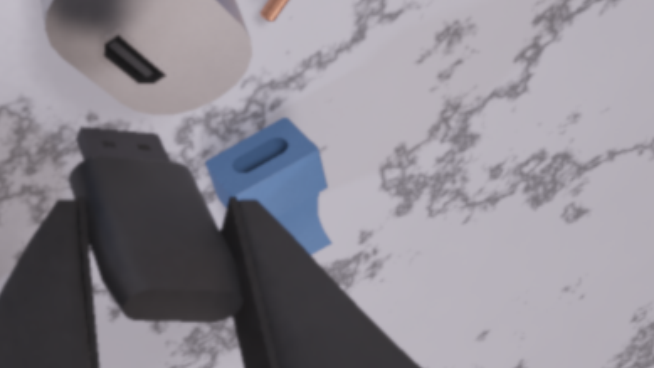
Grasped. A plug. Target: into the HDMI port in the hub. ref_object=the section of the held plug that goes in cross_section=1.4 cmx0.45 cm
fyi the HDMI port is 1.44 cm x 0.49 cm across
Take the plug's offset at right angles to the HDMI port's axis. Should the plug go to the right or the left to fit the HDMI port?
It should go to the right.
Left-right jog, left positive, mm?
-5.7 mm
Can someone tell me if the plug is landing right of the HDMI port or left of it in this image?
It's landing left of it.
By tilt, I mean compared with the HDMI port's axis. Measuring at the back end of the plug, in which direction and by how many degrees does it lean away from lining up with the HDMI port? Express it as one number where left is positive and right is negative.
-8°
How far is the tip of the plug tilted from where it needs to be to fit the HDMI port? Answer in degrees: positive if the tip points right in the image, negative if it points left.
-8°
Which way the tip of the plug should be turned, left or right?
It should be turned to the right.
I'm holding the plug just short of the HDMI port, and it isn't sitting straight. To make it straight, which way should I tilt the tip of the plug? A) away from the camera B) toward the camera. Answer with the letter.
B
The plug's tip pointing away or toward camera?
away
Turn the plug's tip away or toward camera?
toward
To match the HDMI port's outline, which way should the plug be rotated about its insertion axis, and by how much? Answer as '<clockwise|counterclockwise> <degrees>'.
clockwise 31
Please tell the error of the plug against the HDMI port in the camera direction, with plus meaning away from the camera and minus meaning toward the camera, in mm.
+2.3 mm
